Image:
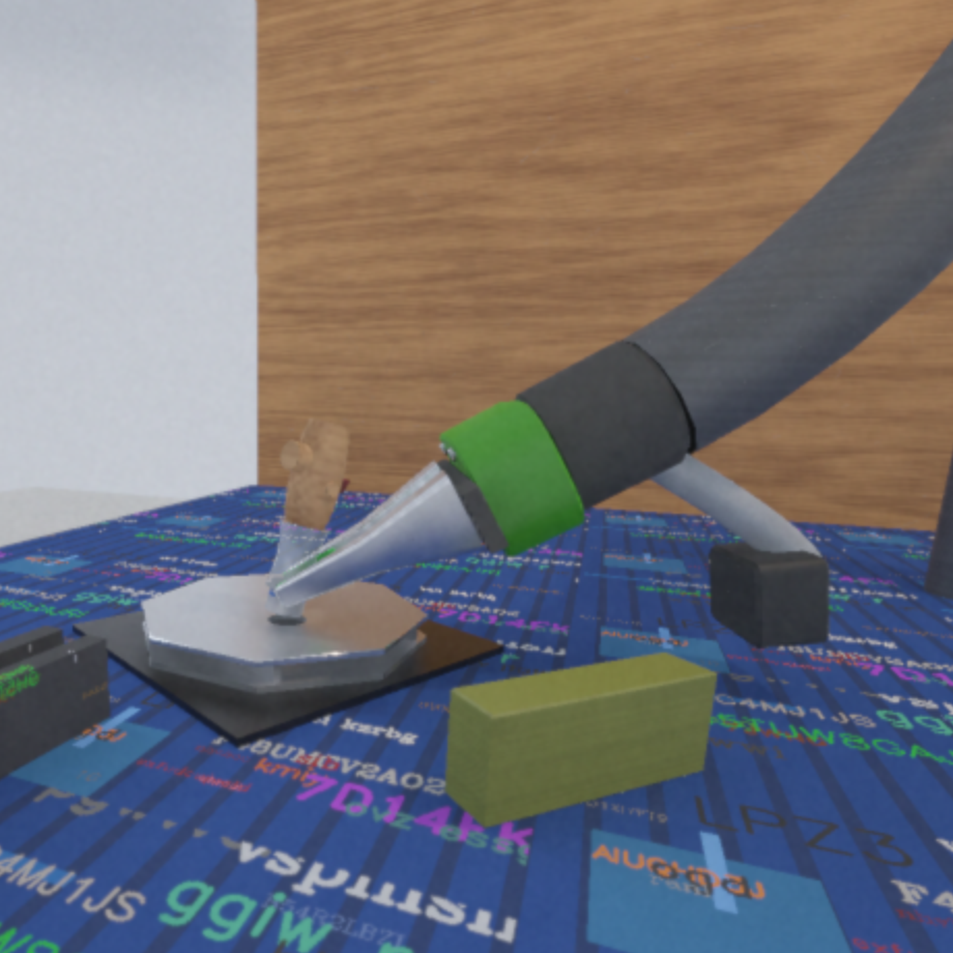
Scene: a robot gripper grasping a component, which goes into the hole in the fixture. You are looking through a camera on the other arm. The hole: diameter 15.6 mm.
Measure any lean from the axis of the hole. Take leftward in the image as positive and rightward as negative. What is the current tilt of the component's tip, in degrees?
13°

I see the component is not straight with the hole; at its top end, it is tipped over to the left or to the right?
It is tipped to the right.

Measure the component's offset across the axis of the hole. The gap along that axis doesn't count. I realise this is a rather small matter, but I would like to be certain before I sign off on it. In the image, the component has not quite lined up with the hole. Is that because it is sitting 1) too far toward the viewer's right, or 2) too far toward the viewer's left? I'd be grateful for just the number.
2

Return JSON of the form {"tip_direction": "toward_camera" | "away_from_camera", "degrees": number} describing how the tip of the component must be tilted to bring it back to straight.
{"tip_direction": "away_from_camera", "degrees": 6}

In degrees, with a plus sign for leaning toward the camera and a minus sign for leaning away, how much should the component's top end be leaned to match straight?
+6°

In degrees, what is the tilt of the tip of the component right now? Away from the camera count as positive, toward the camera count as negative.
-6°
